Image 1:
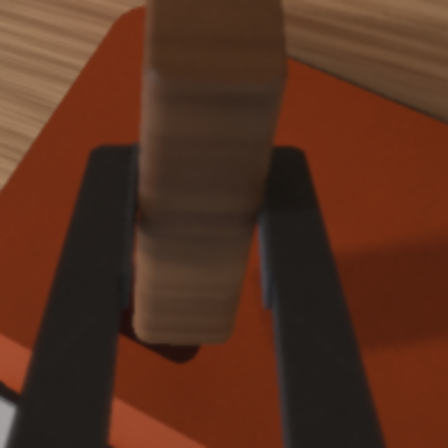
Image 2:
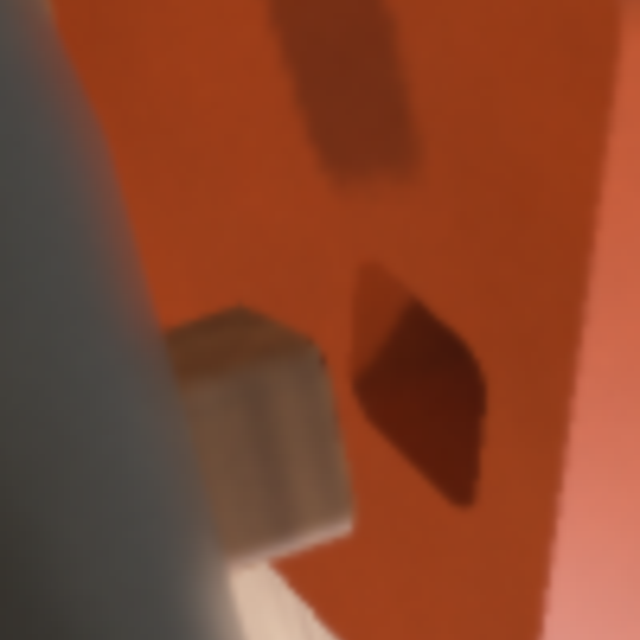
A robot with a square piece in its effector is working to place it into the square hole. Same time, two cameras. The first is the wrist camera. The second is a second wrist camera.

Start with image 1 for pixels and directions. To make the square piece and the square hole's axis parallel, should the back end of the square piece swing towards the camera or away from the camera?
towards
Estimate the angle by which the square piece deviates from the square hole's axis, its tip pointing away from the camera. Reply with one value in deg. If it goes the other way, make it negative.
-6
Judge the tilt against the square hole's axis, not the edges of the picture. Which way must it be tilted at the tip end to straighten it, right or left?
right
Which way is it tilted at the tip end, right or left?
left
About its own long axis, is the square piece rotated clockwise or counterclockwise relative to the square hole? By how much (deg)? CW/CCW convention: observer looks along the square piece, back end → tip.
counterclockwise, 26°
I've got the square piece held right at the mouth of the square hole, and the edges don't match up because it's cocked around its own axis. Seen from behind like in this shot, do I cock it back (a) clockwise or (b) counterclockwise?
a
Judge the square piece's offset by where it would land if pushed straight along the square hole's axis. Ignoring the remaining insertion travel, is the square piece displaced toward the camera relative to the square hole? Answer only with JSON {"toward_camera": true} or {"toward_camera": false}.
{"toward_camera": true}
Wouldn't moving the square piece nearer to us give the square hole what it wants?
No
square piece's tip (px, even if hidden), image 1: [184, 297]
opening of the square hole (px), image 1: [167, 302]
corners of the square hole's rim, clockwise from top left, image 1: [148, 239], [232, 280], [189, 371], [101, 324]
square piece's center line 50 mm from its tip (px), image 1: [210, 75]
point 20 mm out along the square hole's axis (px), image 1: [166, 250]
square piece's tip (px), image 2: [300, 414]
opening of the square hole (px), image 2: [415, 383]
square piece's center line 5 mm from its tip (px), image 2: [227, 439]
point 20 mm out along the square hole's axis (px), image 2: [150, 502]
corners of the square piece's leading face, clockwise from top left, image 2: [242, 305], [324, 345], [360, 528], [277, 478]
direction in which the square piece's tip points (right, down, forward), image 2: [0.92, -0.31, 0.22]
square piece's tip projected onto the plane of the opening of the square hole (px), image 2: [429, 357]
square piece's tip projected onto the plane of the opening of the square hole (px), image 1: [183, 320]
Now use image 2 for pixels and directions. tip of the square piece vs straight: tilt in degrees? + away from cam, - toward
-4°
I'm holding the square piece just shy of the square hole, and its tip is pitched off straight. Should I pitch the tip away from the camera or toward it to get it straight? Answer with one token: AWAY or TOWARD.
AWAY
